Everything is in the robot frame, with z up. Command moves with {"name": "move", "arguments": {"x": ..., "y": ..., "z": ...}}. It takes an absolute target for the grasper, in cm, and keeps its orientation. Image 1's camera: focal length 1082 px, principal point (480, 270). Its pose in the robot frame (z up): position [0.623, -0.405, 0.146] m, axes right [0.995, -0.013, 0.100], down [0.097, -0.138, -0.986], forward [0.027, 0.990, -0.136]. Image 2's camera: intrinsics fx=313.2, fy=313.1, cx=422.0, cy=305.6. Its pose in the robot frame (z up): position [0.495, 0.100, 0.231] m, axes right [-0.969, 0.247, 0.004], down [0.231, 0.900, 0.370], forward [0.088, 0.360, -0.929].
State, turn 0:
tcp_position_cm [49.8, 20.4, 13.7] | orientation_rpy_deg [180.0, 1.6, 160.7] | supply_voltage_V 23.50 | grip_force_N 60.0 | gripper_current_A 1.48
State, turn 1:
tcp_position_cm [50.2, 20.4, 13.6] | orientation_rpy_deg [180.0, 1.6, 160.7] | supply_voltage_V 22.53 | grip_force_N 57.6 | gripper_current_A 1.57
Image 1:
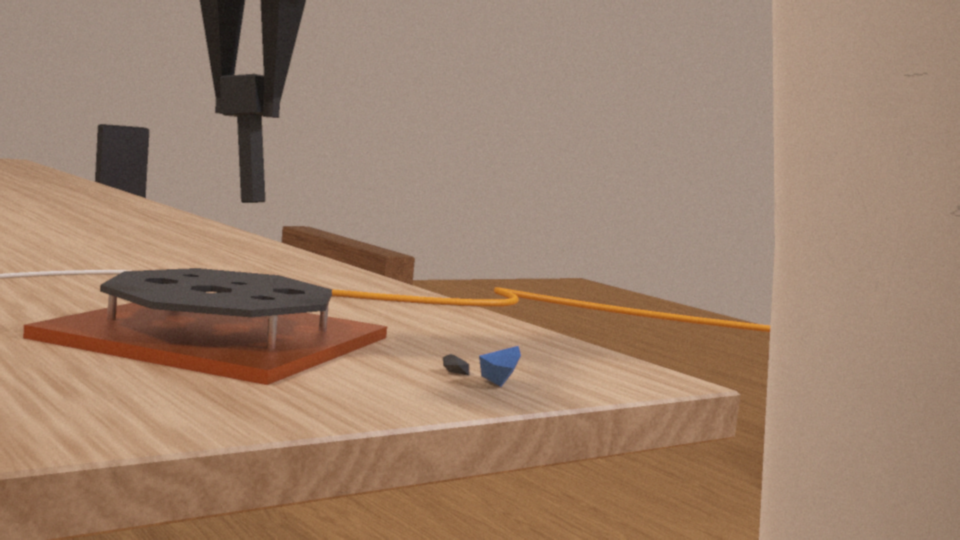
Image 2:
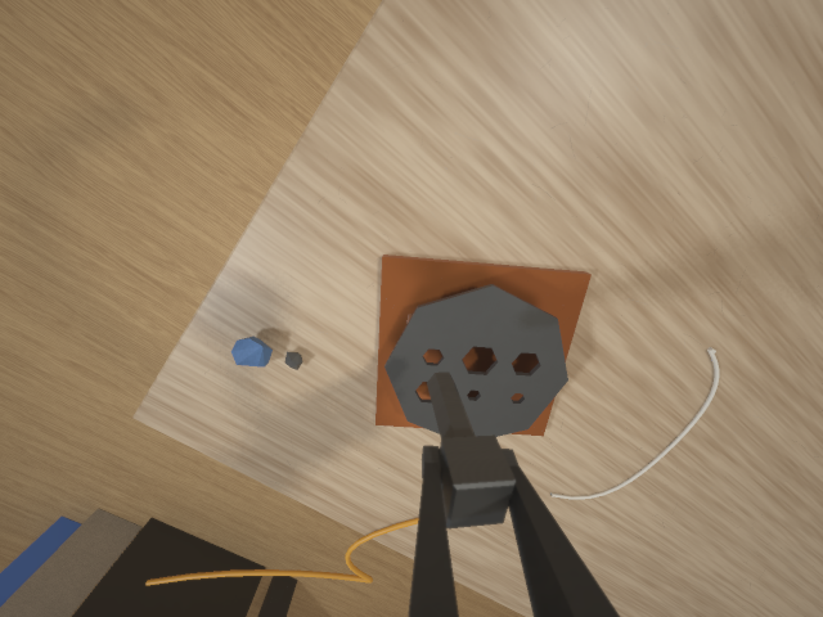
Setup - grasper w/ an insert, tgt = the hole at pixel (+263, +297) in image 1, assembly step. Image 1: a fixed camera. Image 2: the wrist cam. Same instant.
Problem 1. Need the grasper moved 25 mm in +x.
{"name": "move", "arguments": {"x": 52.7, "y": 20.4, "z": 13.6}}
